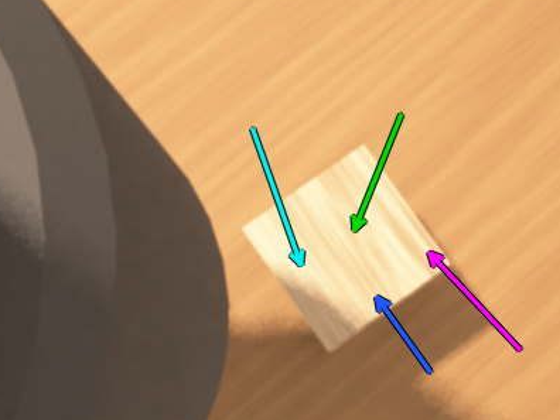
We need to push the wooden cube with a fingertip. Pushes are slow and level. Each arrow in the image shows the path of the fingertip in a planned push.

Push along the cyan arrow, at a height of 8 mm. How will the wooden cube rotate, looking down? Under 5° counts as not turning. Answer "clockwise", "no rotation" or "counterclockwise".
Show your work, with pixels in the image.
The push goes from (252, 129) to (300, 264).
In the image, it goes mostly down.
The center of mass is at (345, 256). Projected to the push's height, it's at (345, 261).
The push's line passes left of the center of mass.
Pushing down, left of the center of mass, turns it counterclockwise.
Answer: counterclockwise
